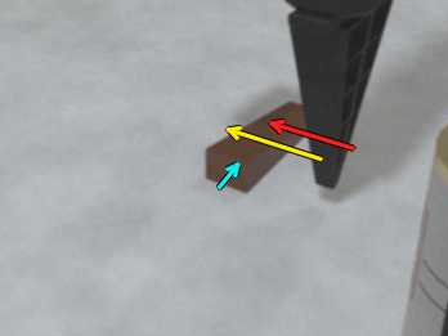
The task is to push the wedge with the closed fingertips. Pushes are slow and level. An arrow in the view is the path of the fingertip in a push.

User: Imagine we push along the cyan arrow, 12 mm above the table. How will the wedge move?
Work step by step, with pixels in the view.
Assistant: The push goes from [219, 187] to [237, 164].
In the view, it goes mostly up.
The center of mass is at [260, 144]. Projected to the push's height, it's at [260, 139].
The push's line passes through the center of mass.
Pushing up, through the center of mass, slides it with almost no turn.
Answer: It slides along with almost no turn.
